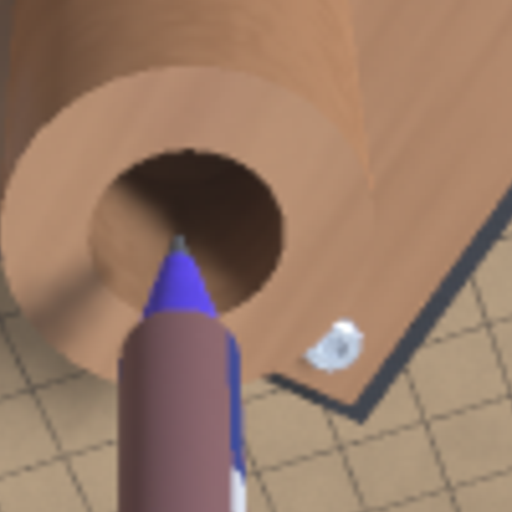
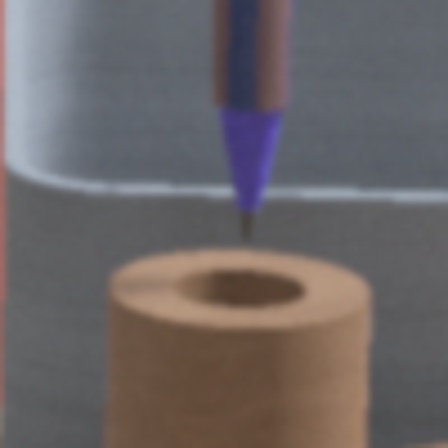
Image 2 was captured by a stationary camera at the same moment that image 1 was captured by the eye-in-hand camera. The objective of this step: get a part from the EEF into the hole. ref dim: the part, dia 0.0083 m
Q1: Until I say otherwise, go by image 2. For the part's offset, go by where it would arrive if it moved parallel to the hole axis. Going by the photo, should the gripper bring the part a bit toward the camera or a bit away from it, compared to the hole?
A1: A bit toward the camera, 2.6 mm.

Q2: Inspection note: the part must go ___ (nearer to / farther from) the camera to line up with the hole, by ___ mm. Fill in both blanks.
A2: Nearer to, 2.6 mm

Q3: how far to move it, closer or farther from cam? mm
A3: closer, 2.6 mm

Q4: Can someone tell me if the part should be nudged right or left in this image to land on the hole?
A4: It should be nudged left.
